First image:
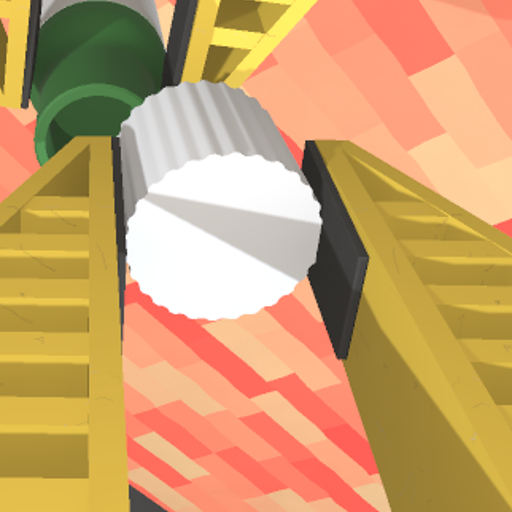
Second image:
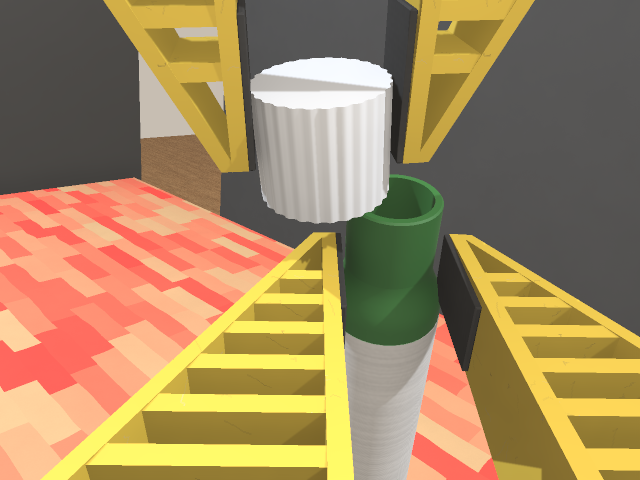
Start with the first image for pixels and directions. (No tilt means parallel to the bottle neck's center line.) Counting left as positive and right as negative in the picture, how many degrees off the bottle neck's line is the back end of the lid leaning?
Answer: -3.0°
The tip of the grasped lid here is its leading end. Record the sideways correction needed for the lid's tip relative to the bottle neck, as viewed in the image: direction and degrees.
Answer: Right, 3.0°
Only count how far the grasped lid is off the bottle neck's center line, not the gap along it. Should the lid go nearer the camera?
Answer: Yes
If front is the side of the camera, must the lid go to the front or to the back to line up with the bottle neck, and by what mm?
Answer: To the front, 2.4 mm.
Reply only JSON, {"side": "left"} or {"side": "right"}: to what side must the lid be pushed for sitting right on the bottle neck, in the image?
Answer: {"side": "left"}
